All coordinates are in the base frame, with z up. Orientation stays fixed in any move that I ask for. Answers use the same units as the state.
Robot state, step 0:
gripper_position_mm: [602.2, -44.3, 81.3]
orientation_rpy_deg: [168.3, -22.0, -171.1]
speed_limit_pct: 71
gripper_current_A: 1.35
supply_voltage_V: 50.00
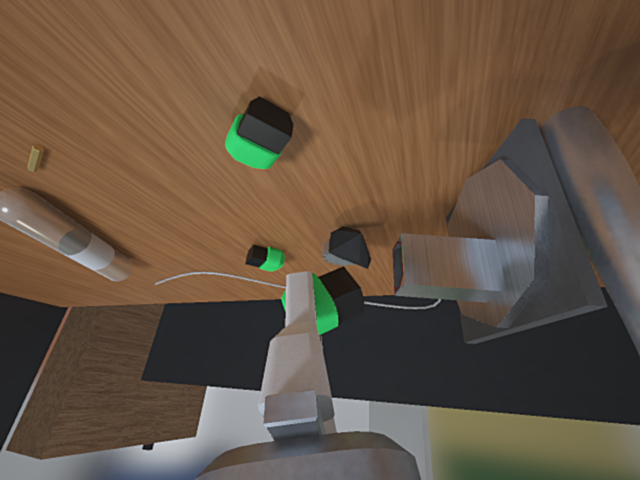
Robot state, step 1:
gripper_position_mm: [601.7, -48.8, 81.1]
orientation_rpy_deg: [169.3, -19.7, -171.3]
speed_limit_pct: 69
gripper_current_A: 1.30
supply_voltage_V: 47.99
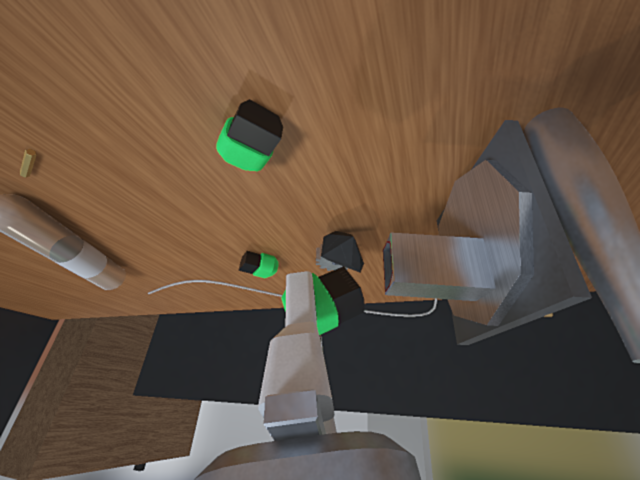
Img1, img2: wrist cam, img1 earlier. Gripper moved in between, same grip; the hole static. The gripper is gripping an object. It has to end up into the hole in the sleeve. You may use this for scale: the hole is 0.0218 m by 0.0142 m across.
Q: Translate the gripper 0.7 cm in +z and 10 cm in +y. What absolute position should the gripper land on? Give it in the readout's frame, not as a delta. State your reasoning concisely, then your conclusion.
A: Now at [601.7, -48.8, 81.1]
Move by [0.0, 100.0, 7.0]
x: 601.7 + 0.0 = 601.7
y: -48.8 + 100.0 = 51.2
z: 81.1 + 7.0 = 88.1
Final answer: [601.7, 51.2, 88.1]
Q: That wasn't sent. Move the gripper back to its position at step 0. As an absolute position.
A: [602.2, -44.3, 81.3]
